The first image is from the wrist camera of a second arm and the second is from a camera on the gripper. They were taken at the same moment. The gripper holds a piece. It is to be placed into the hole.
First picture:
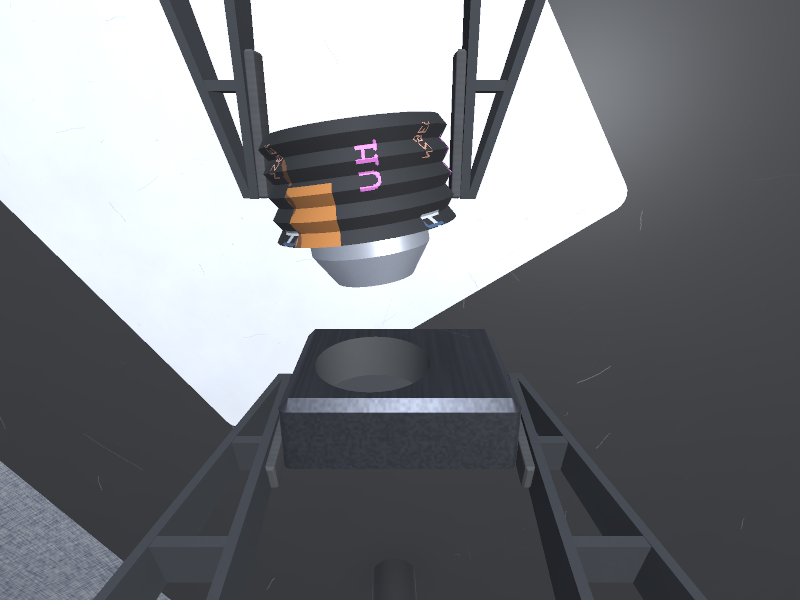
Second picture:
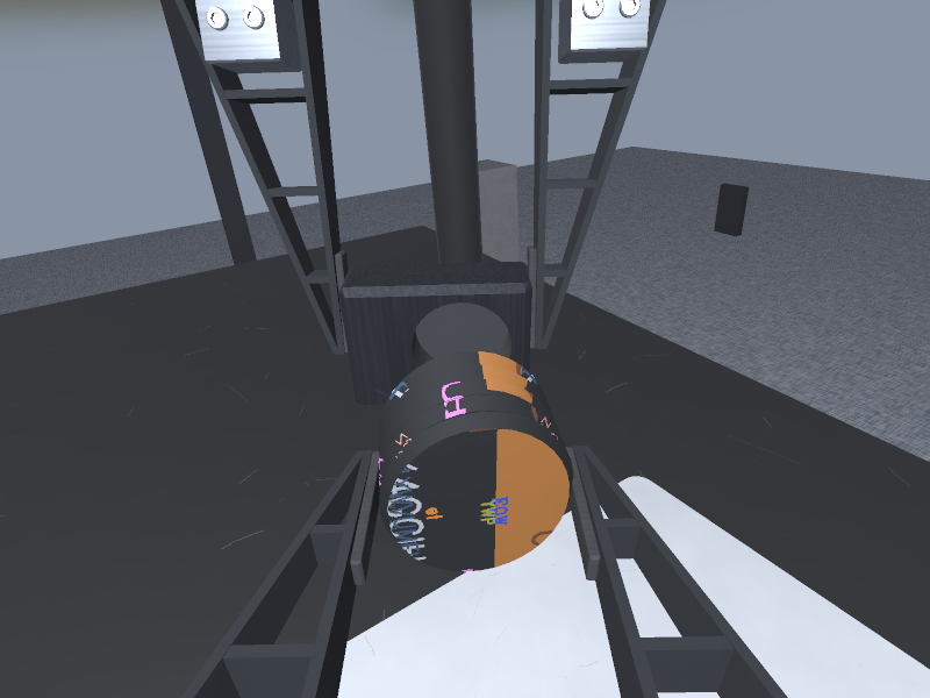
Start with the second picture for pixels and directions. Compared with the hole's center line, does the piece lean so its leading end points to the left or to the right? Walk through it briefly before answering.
Leading end at (458, 400)
30 mm back along its center line: (479, 501)
If it were straight, that would be at (457, 495)
The difference has a component of 21.4 px to the right
At about 5.21 px/mm, that's 21.4 / 5.21 = 4.1 mm
Its tail end leans asin(4.1 / 30) = 8° that way, so its leading end points to the left
So: Left

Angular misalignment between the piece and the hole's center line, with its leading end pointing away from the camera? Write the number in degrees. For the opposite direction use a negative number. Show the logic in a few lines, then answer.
If it were straight, the piece would be seen about 37° from end-on
It's seen about 41° from end-on
Its tail end leans 41 - 37 = 4° further from the camera, so its leading end points nearer to the camera
So: -4

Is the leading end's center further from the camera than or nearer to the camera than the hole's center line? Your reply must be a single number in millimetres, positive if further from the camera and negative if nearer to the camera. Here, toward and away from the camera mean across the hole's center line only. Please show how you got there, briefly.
The second picture: leading end at (458, 400), hole at (461, 347)
The first picture: leading end at (375, 276), hole at (372, 361)
Let g be the gap along the axis, d the offset away from the second picture's camera, and s the offset to the right in the second picture
s ≈ -0.7 mm
In the second picture it looks 12.6 mm out along the axis: 0.52 g + 0.86 d = 12.6
In the first picture it looks 18.8 mm out along the axis: 0.88 g + 0.47 d + 0.05 s = 18.8
Solving: g = 20.1 mm, d = 2.5 mm
So: 2.5

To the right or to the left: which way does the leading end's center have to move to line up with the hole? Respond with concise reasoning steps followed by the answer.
Leading end at (458, 400), hole at (461, 347)
Gap along the axis ≈ 19.9 mm
Pushed straight in, it lands at (459, 356)
Its miss has a component of 2.7 px to the left
Scale that way ≈ 3.74 px/mm
Offset = 2.7 / 3.74 = 0.7 mm
So: Right

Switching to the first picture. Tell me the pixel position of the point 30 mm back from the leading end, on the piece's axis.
(353, 134)

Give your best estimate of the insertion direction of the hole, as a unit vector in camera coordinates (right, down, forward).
[0.00, 0.93, 0.36]

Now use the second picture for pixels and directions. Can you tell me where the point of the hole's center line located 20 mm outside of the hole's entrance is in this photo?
(461, 391)

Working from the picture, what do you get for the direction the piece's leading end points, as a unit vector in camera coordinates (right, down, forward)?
[-0.14, -0.57, 0.81]

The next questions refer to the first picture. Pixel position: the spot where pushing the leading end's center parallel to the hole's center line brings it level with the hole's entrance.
(377, 355)

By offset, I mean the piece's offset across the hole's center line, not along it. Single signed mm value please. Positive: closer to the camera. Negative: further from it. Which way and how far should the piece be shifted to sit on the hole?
2.7

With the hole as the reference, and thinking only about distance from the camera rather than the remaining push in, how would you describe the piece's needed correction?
Closer to the camera
